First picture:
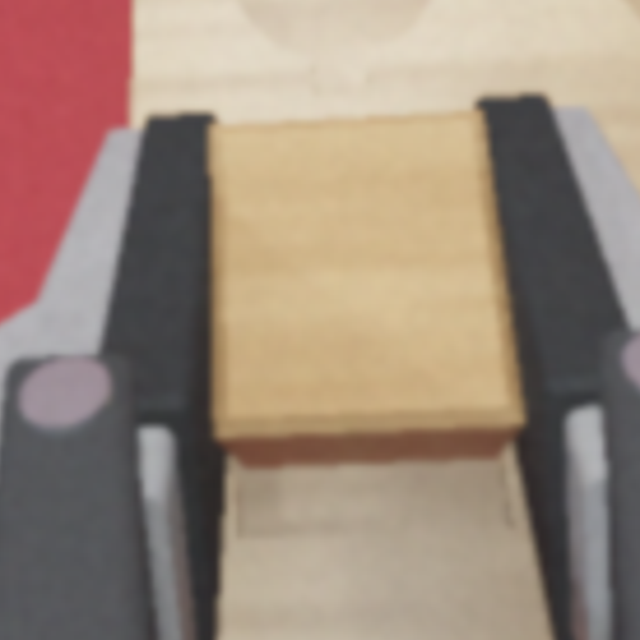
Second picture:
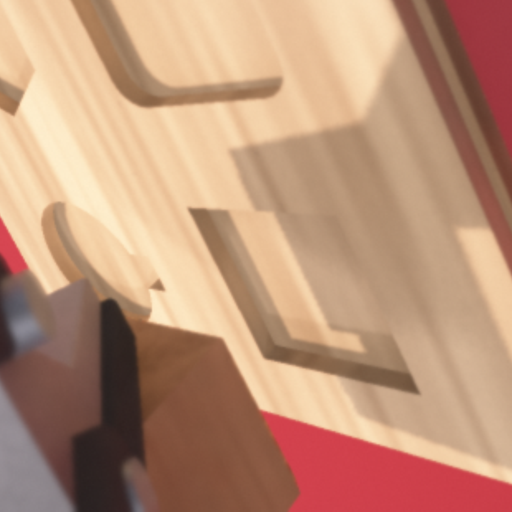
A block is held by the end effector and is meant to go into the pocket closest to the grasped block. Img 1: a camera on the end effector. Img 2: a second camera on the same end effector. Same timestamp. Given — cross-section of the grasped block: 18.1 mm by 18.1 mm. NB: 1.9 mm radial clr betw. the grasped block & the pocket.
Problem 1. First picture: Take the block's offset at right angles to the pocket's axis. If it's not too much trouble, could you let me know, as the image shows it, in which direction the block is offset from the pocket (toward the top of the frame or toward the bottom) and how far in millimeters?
Toward the top of the frame, 1 mm
